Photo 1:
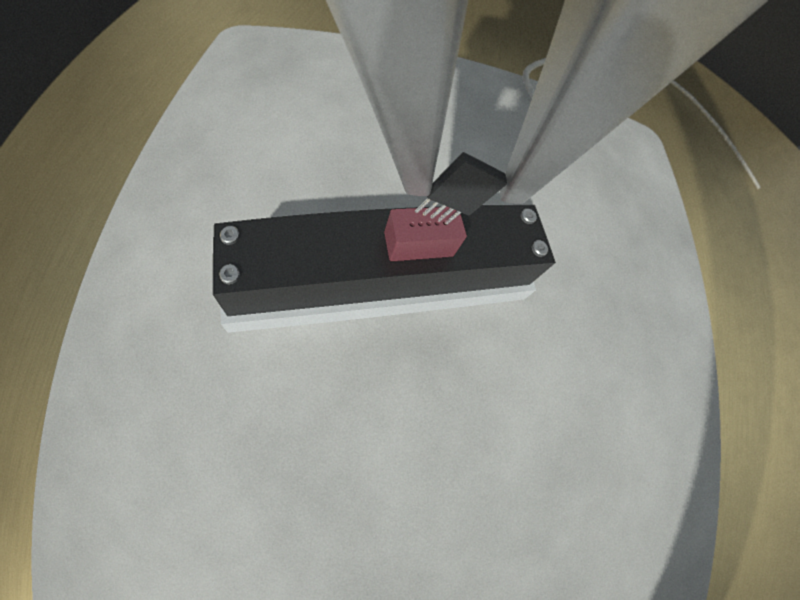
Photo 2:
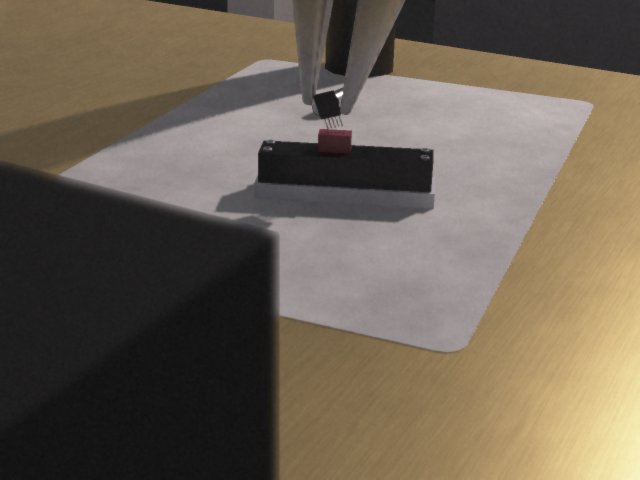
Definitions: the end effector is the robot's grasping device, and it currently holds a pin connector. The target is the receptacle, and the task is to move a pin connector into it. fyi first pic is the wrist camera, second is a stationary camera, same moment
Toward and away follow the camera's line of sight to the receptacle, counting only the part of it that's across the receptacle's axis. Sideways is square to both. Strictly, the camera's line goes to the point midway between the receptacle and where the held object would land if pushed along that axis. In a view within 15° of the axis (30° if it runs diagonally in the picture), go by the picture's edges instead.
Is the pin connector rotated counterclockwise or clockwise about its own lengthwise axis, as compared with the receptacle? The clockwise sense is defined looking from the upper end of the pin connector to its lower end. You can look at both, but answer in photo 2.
Clockwise
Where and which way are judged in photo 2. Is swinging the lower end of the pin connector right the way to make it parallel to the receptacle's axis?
No
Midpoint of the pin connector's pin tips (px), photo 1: [431, 217]
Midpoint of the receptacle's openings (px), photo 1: [429, 223]
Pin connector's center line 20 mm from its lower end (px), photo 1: [476, 176]
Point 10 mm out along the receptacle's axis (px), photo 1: [438, 204]
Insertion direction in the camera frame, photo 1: [-0.16, 0.36, 0.92]
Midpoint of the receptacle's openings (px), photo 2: [335, 132]
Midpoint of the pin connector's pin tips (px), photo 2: [335, 127]
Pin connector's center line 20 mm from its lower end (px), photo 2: [325, 98]
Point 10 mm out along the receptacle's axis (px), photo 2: [335, 117]
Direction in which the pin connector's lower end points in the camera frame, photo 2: [0.32, 0.87, 0.38]
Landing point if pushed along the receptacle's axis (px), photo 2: [335, 132]
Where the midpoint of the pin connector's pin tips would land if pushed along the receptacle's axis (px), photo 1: [428, 223]
